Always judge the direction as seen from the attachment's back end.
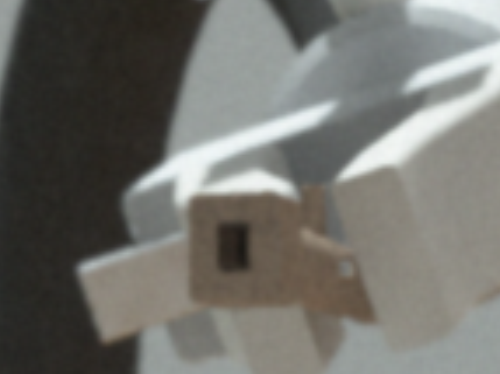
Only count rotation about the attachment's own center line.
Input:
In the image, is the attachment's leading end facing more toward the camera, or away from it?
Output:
toward
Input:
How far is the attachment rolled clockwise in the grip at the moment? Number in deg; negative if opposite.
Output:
-16
